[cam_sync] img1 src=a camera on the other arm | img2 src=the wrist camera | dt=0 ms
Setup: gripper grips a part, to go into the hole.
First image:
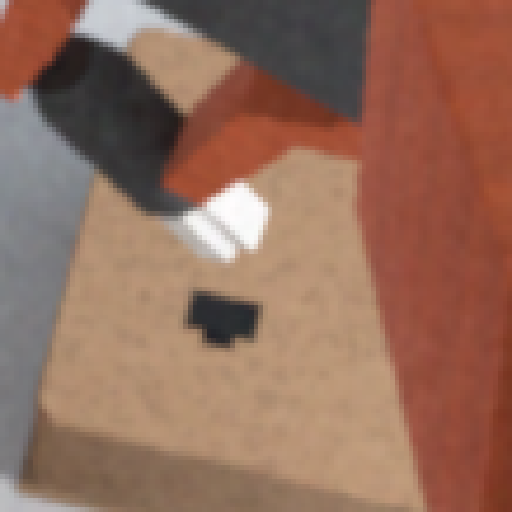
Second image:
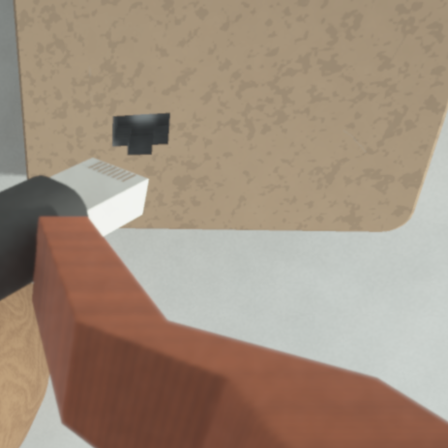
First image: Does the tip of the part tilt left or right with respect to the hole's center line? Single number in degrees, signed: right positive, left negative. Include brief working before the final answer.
Tip at (228, 227)
30 mm back along its center line: (126, 127)
If it were straight, that would be at (249, 134)
The difference has a component of 123.0 px left
At about 7.34 px/mm, that's 123.0 / 7.34 = 16.8 mm
Its tail end leans asin(16.8 / 30) = 34° that way, so its tip points right
Final answer: 34
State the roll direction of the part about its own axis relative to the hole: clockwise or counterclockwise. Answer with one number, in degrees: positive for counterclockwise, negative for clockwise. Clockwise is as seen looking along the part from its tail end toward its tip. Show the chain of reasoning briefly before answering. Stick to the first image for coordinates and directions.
Across its tip, its midline runs from (218, 254) to (237, 201)
Matched to the hole, that would run from (222, 254) to (233, 201)
So it's rolled about 8° clockwise
Final answer: -8
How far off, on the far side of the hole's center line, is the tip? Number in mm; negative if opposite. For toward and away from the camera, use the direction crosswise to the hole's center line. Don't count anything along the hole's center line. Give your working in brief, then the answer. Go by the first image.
The first image: tip at (228, 227), hole at (223, 315)
The second image: tip at (117, 184), hole at (140, 130)
Let g be the gap along the axis, d the offset away from the first image's camera, and s the offset to the right in the first image
s ≈ -2.4 mm
In the first image it looks 12.8 mm out along the axis: 0.39 g + 0.92 d + 0.01 s = 12.8
In the second image it looks 9.3 mm out along the axis: 0.28 g - 0.96 d - 0.08 s = 9.3
Solving: g = 32.7 mm, d = 0.1 mm
Final answer: 0.1
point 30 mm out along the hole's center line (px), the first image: (241, 239)
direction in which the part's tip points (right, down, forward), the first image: [0.52, 0.50, 0.69]
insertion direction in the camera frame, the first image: [-0.03, 0.47, 0.88]
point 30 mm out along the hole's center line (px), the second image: (133, 179)
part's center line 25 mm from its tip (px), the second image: (11, 239)
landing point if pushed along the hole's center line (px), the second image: (129, 130)
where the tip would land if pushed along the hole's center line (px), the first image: (208, 311)
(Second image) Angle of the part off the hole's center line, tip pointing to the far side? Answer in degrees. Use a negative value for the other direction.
-6
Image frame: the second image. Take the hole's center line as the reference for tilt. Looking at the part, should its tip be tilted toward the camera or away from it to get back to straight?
away
